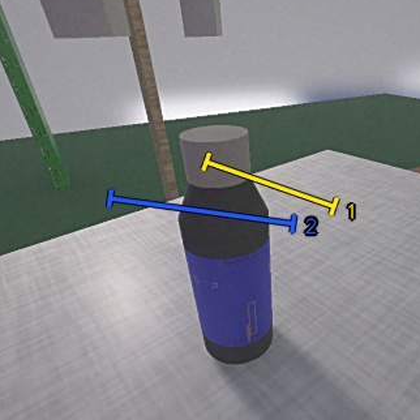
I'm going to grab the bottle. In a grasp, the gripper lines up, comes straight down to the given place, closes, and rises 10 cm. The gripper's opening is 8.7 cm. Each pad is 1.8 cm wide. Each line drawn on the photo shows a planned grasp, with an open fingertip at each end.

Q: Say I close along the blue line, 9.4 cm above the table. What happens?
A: It slips out of the fingers as they lift.
